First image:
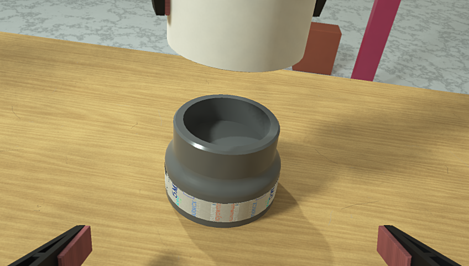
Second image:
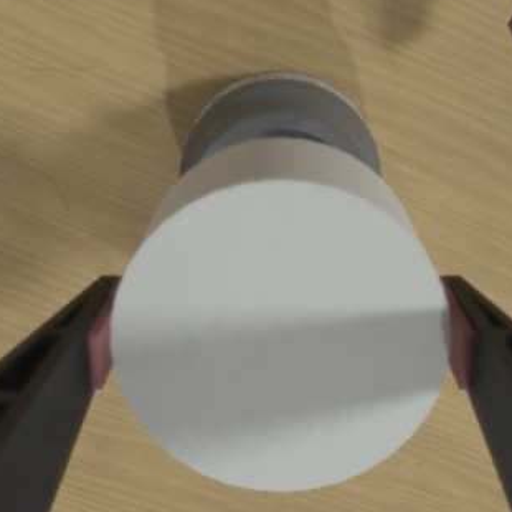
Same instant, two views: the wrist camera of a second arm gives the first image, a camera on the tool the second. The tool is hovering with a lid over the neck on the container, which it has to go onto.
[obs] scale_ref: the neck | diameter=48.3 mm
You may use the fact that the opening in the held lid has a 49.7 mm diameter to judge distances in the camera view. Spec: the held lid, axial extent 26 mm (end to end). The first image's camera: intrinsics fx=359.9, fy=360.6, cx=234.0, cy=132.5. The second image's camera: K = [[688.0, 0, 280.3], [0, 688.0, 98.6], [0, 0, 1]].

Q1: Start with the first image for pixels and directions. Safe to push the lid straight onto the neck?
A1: Yes. It's lined up and straight, so push it straight on.
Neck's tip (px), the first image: (227, 119)
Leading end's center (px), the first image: (236, 42)
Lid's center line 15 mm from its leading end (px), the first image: (240, 3)
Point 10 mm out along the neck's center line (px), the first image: (229, 100)
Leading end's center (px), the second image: (280, 270)
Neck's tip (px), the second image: (281, 207)
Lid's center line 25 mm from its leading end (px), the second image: (280, 339)
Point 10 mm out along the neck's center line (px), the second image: (281, 222)
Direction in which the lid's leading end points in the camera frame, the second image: [0.00, -0.19, 0.98]
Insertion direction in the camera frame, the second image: [-0.01, -0.19, 0.98]
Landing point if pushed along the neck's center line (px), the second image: (279, 206)
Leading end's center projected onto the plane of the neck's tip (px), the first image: (228, 119)
